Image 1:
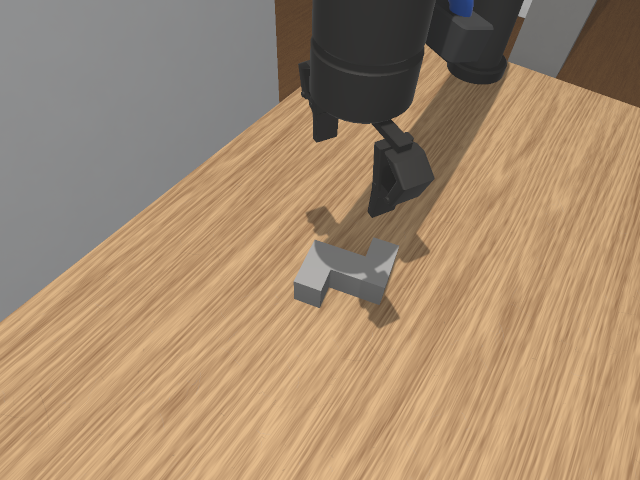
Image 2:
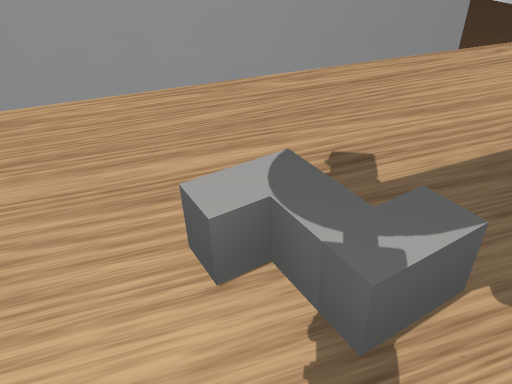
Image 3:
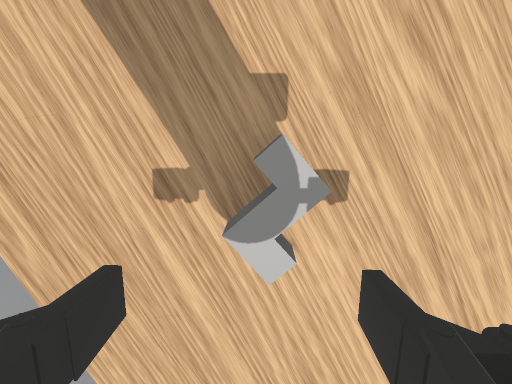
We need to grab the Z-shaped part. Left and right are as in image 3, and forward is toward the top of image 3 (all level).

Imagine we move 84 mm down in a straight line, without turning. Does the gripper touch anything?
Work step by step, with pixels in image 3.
Path of the gripper's tip: (240, 293) to (250, 221)
Height above the table: 140 mm to 55 mm
Nothing is in the way.
Answer: No
